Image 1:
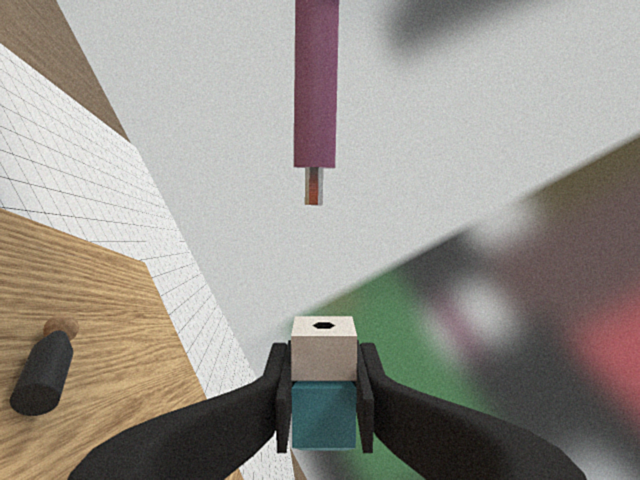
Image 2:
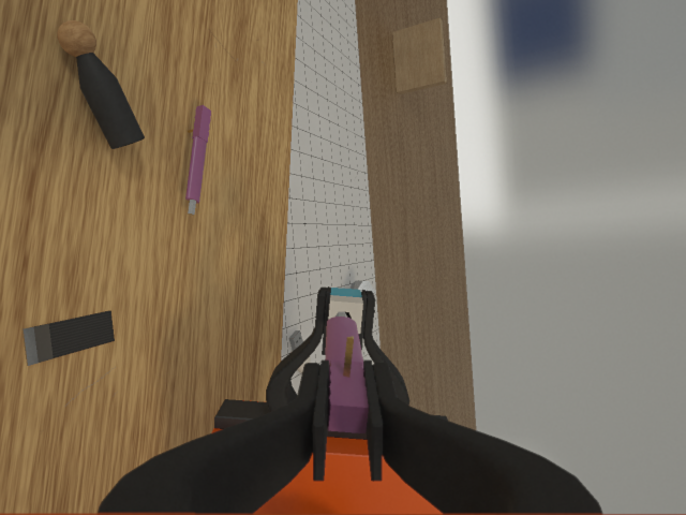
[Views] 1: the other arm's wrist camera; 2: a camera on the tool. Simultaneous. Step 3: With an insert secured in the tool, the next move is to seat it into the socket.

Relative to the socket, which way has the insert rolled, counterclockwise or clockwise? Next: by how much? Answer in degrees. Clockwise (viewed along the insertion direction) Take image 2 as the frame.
Clockwise, 1 degree
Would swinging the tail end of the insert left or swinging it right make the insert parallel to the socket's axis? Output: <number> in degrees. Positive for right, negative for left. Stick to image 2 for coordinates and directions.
-1
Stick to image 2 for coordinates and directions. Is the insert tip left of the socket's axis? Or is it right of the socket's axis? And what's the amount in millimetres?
Left, 2 mm
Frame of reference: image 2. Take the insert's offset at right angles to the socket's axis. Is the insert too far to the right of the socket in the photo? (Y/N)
N
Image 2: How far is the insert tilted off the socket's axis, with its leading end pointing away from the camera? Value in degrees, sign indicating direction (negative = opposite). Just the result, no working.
+1
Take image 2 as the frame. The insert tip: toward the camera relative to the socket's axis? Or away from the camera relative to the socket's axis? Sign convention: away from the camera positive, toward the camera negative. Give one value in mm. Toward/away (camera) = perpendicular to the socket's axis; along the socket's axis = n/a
-8
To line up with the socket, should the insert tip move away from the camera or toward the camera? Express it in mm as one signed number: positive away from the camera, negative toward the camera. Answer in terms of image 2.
+8
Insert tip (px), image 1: (313, 205)
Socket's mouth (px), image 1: (323, 325)
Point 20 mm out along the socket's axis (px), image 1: (323, 235)
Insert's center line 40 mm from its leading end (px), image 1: (316, 24)
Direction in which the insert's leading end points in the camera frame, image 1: [-0.02, 0.99, 0.11]
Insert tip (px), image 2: (341, 316)
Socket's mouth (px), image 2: (345, 317)
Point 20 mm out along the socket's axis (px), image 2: (345, 333)
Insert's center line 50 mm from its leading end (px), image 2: (345, 377)
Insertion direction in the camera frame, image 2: [0.00, -0.15, 0.99]
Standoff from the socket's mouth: 26 mm
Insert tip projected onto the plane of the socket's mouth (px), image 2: (341, 297)
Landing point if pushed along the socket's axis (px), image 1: (313, 314)
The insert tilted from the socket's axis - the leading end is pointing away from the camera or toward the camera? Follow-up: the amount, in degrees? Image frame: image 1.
Toward, 1 degree
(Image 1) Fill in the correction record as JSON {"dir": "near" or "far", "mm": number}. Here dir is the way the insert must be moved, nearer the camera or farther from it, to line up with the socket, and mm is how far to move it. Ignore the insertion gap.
{"dir": "near", "mm": 8}
